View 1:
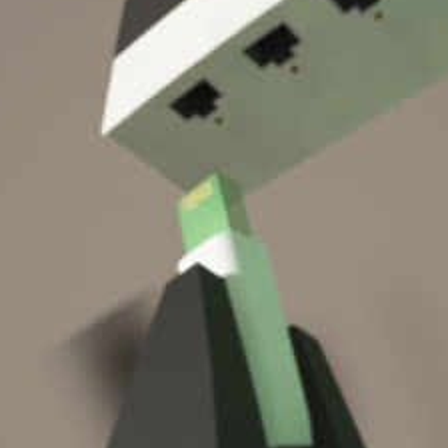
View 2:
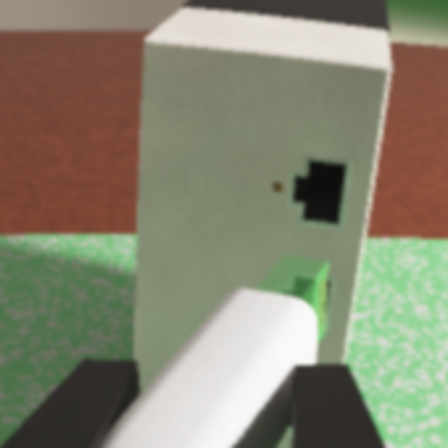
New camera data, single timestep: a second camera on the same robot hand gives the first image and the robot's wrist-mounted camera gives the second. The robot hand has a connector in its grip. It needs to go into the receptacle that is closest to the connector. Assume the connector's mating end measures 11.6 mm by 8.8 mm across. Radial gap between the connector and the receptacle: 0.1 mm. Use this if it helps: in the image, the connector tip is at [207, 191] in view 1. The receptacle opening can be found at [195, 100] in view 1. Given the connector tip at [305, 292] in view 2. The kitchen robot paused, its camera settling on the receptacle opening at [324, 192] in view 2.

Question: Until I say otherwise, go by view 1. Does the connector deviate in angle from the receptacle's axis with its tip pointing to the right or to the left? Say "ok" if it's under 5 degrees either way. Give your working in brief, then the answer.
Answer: Tip at [207, 191]
20 mm back along its center line: [226, 276]
If it were straight, that would be at [208, 268]
The difference has a component of 18.7 px to the right
At about 5.33 px/mm, that's 18.7 / 5.33 = 3.5 mm
Its tail end leans asin(3.5 / 20) = 10° that way, so its tip points to the left
So: left
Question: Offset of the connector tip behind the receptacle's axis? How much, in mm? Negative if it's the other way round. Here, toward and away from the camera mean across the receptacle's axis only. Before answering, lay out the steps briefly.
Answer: View 1: tip at [207, 191], receptacle at [195, 100]
View 2: tip at [305, 292], receptacle at [324, 192]
Let g be the gap along the axis, d the offset away from view 1's camera, and s the offset to the right in view 1
s ≈ 2.8 mm
In view 1 it looks 18.6 mm out along the axis: 0.6 g + 0.8 d - 0.01 s = 18.6
In view 2 it looks 14.9 mm out along the axis: 0.37 g - 0.63 d + 0.68 s = 14.9
Solving: g = 32.8 mm, d = -1.3 mm
So: -1.3
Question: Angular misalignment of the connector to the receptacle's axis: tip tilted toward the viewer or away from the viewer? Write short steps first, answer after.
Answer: Tip at [207, 191]
20 mm back along its center line: [226, 276]
If it were straight, that would be at [208, 268]
The difference has a component of 11.0 px away from the viewer
At about 3.31 px/mm, that's 11.0 / 3.31 = 3.3 mm
Its tail end leans asin(3.3 / 20) = 9° that way, so its tip points toward the viewer
So: toward
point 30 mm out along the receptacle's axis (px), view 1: [194, 186]
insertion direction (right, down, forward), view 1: [-0.04, -0.83, 0.55]
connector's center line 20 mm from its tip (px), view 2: [256, 360]
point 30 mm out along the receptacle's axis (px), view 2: [314, 265]
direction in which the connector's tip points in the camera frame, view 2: [0.32, -0.46, 0.83]
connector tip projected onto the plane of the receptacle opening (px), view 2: [317, 207]
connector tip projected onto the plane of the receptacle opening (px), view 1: [207, 95]
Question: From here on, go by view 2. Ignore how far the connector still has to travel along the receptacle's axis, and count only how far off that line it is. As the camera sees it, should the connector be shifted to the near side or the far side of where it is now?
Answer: the near side
